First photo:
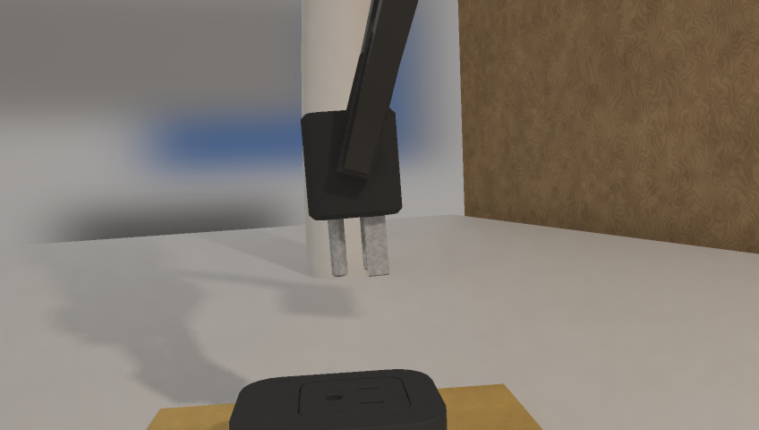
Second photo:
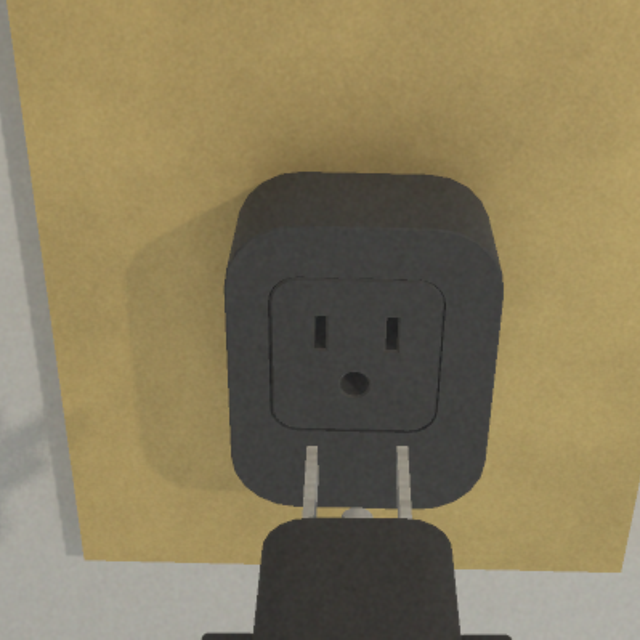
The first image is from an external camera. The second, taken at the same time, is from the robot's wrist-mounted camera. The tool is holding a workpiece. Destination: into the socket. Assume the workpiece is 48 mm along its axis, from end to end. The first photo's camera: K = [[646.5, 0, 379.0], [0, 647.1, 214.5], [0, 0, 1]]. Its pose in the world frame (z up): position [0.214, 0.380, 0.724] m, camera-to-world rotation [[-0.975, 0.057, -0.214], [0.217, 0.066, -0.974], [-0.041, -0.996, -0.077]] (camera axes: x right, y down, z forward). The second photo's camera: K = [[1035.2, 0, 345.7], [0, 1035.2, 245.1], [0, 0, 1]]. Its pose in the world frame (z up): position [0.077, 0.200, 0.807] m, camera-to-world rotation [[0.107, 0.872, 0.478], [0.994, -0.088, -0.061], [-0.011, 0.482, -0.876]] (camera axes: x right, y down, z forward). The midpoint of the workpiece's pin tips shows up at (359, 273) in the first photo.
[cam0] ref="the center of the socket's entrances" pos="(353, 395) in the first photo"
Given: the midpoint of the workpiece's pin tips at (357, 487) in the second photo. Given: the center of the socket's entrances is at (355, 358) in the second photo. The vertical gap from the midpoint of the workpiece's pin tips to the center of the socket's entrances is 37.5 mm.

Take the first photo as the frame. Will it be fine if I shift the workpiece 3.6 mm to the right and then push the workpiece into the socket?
No. That move goes the wrong way. Swing the workpiece's tail end 2° to the right, pivoting on its tip. Move the workpiece 3.6 mm to the left. Then slide it straight in.
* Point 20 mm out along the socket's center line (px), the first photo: (350, 331)
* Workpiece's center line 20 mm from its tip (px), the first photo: (354, 207)
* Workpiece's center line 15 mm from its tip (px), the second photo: (356, 568)
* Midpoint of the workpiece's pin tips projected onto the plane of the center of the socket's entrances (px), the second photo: (357, 341)
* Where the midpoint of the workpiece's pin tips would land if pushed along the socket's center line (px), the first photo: (364, 394)
